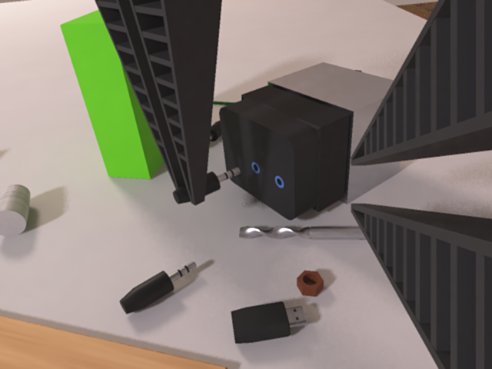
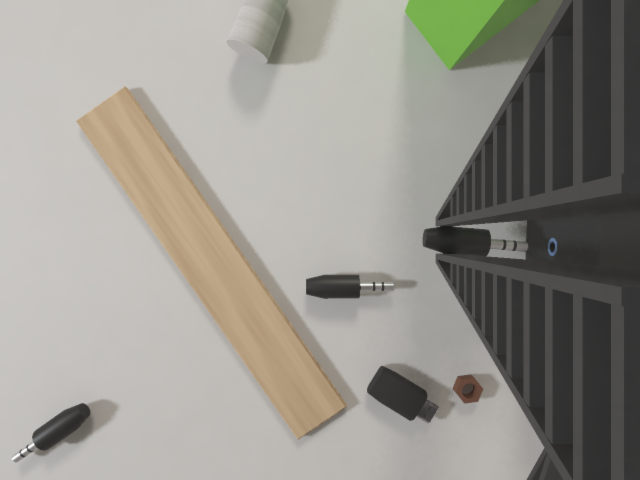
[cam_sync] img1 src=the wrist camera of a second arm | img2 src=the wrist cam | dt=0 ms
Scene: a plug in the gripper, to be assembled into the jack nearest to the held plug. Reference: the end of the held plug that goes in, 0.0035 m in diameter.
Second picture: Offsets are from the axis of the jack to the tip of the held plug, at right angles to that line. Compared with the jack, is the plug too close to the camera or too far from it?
Too close
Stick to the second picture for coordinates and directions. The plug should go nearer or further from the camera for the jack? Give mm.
Further, 3 mm.
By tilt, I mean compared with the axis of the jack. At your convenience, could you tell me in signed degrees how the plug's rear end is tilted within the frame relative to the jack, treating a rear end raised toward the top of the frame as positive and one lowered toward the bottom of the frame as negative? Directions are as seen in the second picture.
+3°
